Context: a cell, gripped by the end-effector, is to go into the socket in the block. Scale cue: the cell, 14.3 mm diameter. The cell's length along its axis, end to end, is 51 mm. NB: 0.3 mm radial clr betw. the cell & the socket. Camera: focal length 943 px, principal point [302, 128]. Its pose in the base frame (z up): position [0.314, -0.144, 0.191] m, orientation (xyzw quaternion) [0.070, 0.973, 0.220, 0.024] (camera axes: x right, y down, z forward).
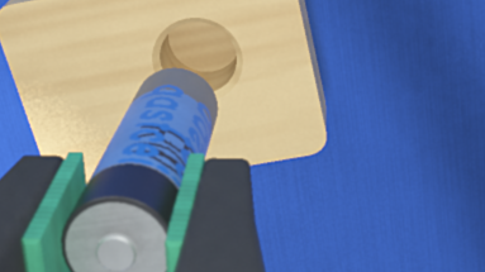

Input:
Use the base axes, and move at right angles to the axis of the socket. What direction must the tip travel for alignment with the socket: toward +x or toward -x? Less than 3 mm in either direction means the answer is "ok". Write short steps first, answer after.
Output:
Move to the right ≈ 1.0 mm, along [-0.88, 0.47, 0.00]
Move further from the camera ≈ -0.3 mm, along [0.47, 0.88, 0.00]
x: 1.0 × -0.88 + -0.3 × 0.47 = -1.0 mm
Final answer: ok
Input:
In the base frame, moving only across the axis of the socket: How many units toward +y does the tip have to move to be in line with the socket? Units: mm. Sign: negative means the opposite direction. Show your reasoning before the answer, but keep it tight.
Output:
Move to the right ≈ 1.0 mm, along [-0.88, 0.47, 0.00]
Move further from the camera ≈ -0.3 mm, along [0.47, 0.88, 0.00]
y: 1.0 × 0.47 + -0.3 × 0.88 = 0.2 mm
Final answer: 0.2
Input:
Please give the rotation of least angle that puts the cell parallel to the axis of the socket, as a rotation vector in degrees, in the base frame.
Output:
[-4, 0, 0]
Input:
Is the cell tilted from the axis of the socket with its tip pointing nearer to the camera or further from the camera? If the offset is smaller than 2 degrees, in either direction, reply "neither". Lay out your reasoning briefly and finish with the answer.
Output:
If it were straight, the cell would be seen about 26° from end-on
It's seen about 22° from end-on
Its rear end leans 26 - 22 = 4° nearer to the camera, so its tip points further from the camera
Final answer: Further
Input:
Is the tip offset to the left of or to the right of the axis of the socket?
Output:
Left
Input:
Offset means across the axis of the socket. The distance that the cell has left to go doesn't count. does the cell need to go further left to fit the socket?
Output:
no
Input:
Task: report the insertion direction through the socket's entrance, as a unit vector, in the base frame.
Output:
[0.00, 0.00, -1.00]
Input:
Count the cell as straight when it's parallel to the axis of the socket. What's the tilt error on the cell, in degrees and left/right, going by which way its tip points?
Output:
2° right
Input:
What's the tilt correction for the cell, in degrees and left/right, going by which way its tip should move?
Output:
2° left
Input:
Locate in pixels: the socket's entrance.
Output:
[197, 60]
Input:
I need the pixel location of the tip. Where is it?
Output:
[177, 106]
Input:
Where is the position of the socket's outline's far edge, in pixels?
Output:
[186, 94]
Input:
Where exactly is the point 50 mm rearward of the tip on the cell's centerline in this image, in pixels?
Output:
[117, 249]
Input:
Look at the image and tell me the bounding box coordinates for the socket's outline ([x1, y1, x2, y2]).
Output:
[159, 24, 236, 96]
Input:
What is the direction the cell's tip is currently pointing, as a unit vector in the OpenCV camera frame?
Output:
[0.02, -0.37, 0.93]
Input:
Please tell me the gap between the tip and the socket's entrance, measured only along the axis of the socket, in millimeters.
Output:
21.6 mm
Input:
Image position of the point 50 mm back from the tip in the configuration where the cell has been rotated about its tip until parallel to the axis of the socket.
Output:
[122, 271]
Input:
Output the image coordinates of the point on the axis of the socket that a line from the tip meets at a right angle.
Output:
[182, 106]
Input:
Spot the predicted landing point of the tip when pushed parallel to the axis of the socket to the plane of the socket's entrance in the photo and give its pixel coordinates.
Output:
[192, 60]
